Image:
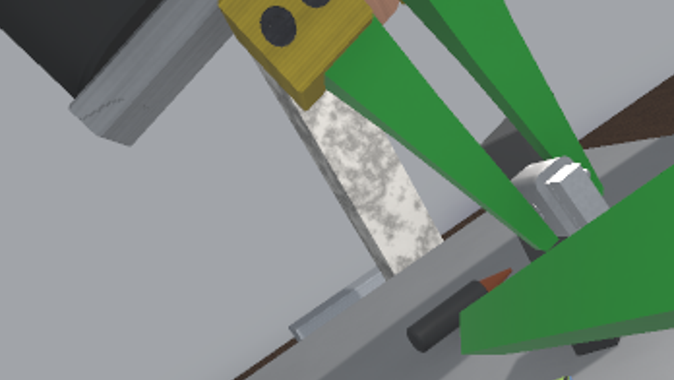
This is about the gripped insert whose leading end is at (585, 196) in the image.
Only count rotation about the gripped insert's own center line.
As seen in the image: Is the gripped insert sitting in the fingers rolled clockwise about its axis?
Yes
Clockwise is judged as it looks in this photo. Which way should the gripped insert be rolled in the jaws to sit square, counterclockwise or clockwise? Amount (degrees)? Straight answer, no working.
Counterclockwise, 5.2 degrees
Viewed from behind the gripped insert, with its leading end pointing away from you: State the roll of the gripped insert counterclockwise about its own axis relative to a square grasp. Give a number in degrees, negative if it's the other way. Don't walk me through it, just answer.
5.2
